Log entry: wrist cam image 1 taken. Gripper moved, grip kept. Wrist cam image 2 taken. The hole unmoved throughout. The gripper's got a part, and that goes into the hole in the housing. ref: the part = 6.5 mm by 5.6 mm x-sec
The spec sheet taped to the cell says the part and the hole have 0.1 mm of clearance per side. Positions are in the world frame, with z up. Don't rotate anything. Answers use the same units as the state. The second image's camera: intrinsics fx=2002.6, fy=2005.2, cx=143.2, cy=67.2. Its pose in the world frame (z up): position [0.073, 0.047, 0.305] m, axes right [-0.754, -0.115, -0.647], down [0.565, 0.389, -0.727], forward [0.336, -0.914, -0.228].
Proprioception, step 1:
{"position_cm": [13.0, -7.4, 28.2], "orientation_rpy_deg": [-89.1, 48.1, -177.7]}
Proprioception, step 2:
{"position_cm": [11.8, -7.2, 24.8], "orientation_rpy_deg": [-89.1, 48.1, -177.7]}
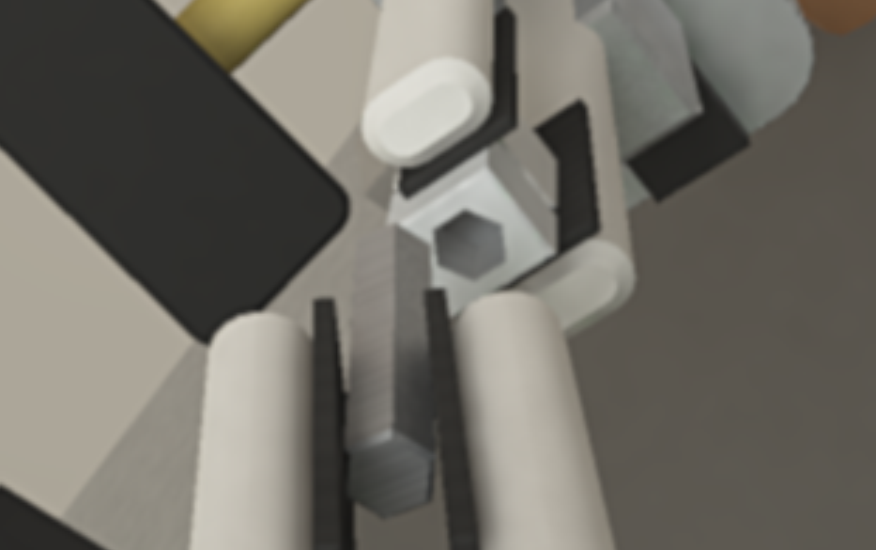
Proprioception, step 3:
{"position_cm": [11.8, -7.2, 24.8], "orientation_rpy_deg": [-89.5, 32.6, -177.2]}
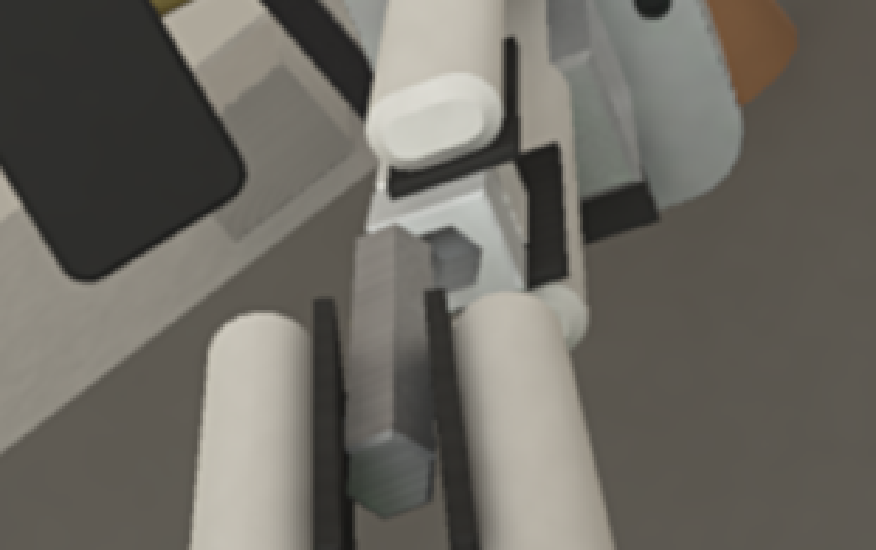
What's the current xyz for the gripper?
[11.8, -7.2, 24.8]
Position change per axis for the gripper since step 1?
[-1.2, 0.2, -3.4]
